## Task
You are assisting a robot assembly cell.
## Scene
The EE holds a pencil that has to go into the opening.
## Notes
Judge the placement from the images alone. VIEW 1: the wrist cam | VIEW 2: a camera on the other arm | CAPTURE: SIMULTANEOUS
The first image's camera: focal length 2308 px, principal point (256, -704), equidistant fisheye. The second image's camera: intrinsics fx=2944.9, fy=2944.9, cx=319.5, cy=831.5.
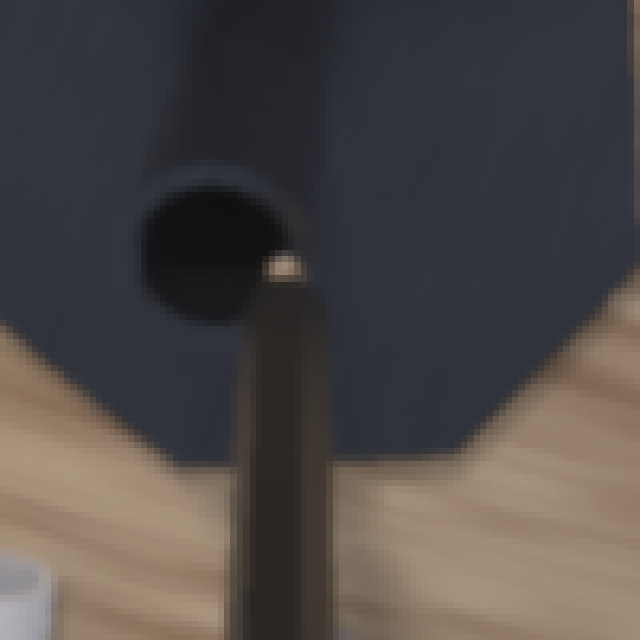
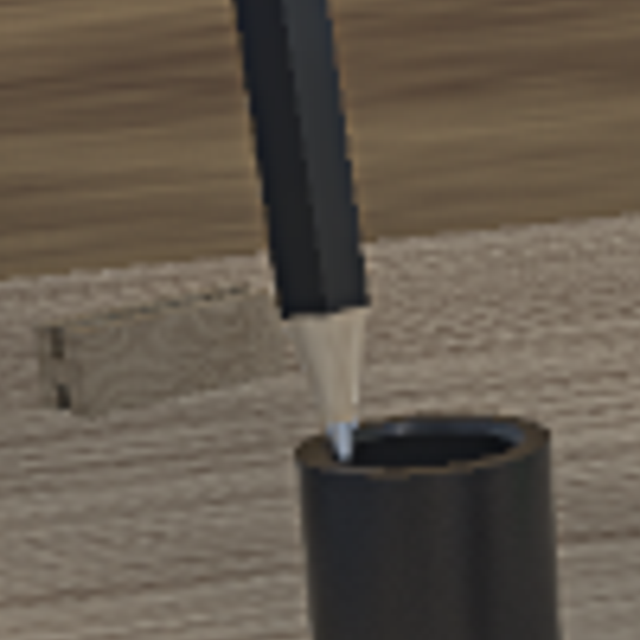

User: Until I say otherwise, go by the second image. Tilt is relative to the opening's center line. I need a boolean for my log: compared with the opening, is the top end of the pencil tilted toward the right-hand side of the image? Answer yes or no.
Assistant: no
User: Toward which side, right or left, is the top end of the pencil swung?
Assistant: left
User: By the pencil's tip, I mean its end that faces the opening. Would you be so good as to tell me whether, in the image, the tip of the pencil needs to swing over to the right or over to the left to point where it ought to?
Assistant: It needs to swing 4° over to the left.
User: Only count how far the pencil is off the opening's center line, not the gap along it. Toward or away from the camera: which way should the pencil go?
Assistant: Away from the camera
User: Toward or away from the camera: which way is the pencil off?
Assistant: Toward the camera
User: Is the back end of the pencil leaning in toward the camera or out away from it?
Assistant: away
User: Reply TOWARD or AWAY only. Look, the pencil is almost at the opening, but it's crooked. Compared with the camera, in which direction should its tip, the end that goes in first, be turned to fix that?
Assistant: AWAY
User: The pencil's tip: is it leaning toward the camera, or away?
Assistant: toward
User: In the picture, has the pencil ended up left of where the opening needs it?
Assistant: Yes
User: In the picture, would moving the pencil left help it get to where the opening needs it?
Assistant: No
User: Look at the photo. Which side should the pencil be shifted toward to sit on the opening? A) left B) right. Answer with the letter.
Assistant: B
